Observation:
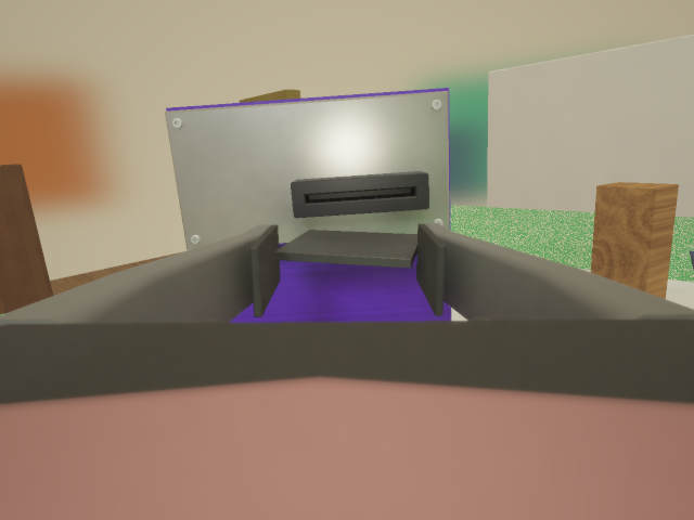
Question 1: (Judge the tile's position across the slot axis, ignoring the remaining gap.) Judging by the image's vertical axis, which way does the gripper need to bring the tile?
Up
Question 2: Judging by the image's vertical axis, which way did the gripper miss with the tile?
Down
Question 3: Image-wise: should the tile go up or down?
Up
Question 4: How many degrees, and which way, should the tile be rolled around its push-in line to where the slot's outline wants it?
3° counterclockwise.
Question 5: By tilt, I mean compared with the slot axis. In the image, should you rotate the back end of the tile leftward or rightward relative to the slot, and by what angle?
Rightward, 14°
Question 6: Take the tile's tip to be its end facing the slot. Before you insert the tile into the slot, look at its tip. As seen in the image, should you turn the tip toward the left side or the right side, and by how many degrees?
The left side, 14 degrees
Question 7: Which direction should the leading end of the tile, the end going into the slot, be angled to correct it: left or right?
left
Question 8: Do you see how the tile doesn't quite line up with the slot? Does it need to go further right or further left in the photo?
It needs to go further left.
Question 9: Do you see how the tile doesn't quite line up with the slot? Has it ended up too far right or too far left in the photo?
It's ended up too far right.
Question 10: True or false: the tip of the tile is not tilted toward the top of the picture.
False
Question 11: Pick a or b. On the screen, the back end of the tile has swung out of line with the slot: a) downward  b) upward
a
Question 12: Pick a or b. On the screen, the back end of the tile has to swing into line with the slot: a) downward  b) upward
b
